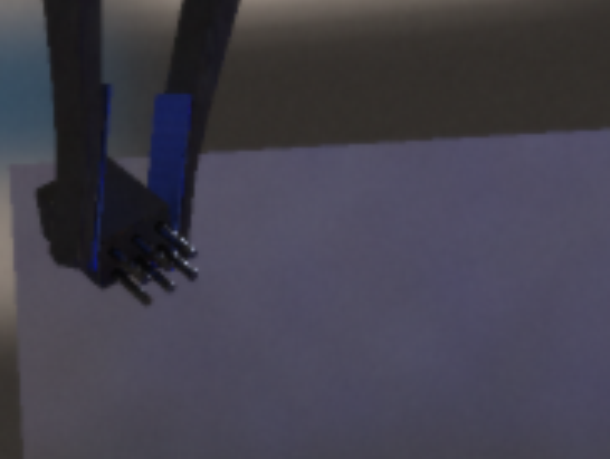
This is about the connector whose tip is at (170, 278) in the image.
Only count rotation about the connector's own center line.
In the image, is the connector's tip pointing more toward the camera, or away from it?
toward
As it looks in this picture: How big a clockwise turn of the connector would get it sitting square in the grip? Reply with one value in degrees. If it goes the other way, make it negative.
31
